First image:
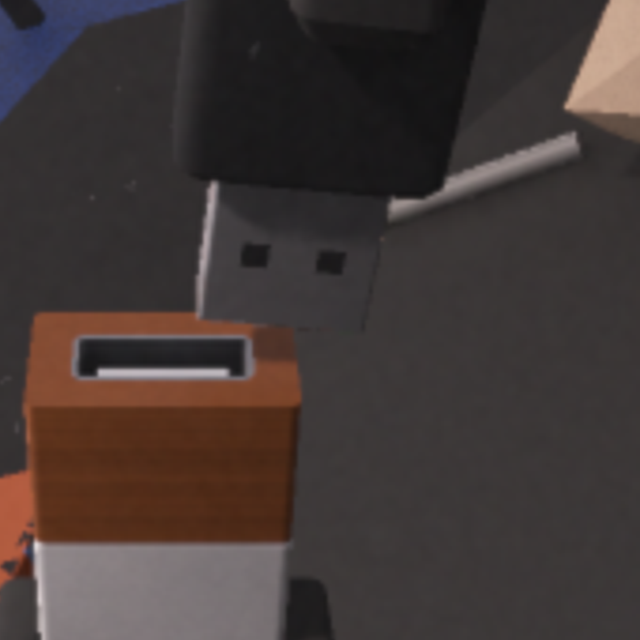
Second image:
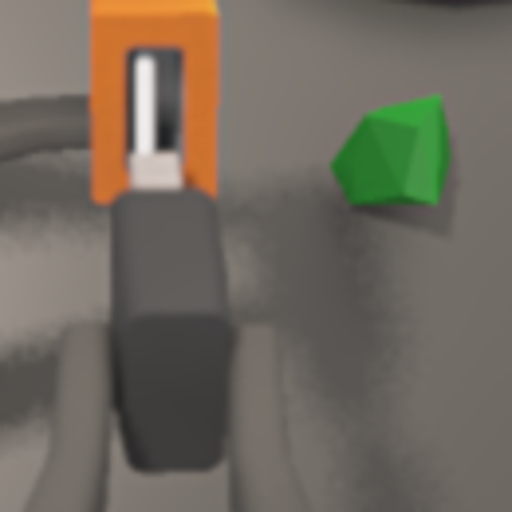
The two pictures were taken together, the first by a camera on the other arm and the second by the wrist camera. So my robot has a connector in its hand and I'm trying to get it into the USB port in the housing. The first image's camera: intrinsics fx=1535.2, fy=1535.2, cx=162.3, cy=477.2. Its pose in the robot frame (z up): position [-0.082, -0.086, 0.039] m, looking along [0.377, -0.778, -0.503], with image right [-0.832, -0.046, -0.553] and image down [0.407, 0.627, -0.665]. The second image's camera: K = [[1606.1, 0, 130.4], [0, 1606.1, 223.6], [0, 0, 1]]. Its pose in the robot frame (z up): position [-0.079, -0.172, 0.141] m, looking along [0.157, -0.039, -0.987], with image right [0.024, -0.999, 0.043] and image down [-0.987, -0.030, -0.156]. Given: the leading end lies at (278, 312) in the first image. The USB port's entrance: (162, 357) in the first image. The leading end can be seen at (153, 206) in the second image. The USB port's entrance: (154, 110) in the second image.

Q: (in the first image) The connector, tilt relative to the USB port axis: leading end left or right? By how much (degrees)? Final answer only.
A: left, 6°
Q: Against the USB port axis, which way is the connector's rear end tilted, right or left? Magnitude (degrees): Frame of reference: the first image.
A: right, 6°
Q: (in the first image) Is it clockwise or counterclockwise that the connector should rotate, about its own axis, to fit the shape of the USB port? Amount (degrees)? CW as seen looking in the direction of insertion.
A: 0°
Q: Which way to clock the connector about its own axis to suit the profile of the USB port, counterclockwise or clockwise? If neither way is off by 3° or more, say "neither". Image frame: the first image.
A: neither
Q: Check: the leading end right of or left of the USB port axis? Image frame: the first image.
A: right
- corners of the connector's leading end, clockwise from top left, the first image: (196, 289), (357, 303), (363, 335), (197, 321)
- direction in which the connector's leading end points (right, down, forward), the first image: [-0.10, 0.79, 0.60]
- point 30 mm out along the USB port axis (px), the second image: (167, 240)
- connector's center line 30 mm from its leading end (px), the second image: (175, 387)
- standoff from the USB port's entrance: 4.1 mm
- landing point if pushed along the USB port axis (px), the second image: (151, 189)
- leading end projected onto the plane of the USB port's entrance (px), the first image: (276, 359)
